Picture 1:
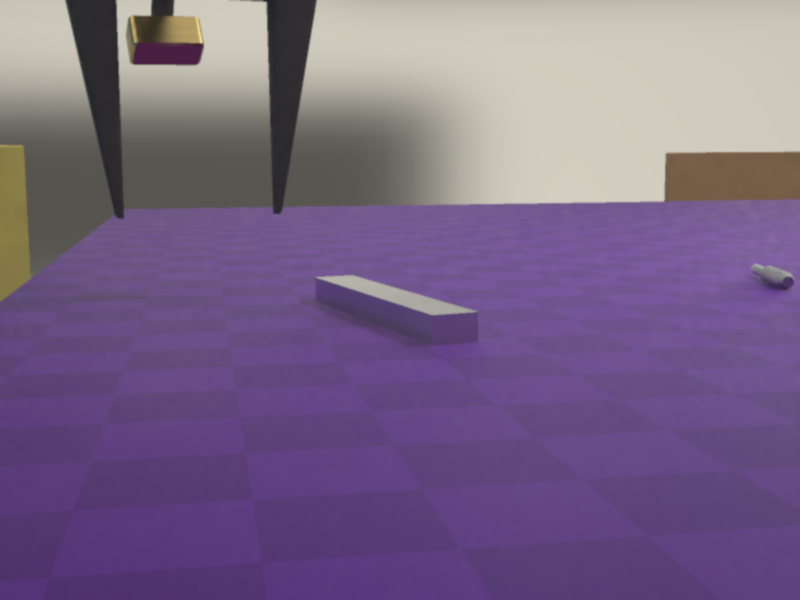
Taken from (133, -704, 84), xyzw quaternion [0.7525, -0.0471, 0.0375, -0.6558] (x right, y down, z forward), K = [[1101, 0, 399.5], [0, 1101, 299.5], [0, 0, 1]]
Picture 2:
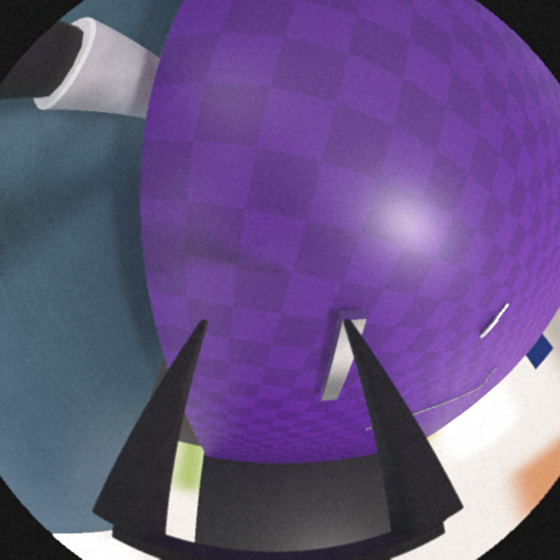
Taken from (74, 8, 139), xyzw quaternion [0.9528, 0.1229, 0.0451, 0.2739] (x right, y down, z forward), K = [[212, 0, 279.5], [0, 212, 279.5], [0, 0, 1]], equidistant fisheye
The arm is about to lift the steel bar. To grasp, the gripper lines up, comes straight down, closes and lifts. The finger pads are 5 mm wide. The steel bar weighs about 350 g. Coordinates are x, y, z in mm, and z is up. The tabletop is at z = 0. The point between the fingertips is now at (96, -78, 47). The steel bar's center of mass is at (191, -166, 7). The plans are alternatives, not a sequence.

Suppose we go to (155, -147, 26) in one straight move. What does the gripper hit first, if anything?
Nothing

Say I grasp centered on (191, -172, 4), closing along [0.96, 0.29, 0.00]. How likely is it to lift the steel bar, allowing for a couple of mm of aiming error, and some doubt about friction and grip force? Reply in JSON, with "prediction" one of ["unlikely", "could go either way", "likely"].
{"prediction": "likely"}

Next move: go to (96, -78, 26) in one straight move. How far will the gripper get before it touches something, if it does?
All the way

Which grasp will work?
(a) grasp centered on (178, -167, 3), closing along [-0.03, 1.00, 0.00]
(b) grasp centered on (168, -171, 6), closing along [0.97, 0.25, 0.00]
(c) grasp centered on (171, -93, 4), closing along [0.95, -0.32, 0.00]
(b)

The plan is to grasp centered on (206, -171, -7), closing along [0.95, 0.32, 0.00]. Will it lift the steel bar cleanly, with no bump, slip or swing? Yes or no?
No

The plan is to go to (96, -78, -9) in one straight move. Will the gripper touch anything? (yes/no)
yes
